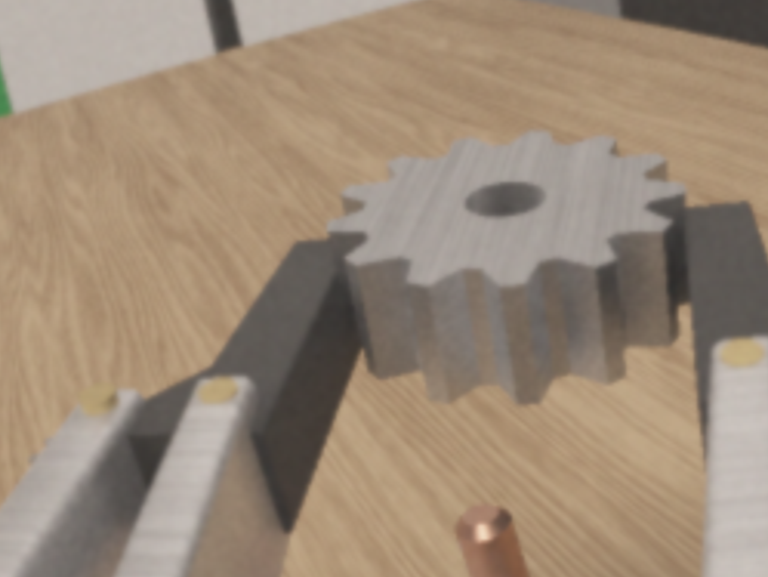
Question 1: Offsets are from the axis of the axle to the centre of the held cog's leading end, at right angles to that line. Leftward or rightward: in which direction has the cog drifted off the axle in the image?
Rightward

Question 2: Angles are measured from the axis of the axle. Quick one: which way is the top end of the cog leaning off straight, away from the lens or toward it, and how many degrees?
Toward the lens, 6°

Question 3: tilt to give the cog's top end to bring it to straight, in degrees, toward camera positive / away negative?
-6°

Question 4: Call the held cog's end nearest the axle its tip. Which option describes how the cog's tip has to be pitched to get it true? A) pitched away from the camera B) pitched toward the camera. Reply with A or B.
B

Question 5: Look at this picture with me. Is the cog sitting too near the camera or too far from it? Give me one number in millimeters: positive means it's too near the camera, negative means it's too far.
-3.7 mm

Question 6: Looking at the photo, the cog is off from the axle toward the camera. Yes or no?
No

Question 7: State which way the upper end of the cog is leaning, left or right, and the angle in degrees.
Right, 5 degrees

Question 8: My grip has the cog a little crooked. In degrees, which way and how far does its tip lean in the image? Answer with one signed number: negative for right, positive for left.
5°

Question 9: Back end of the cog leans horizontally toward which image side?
Right
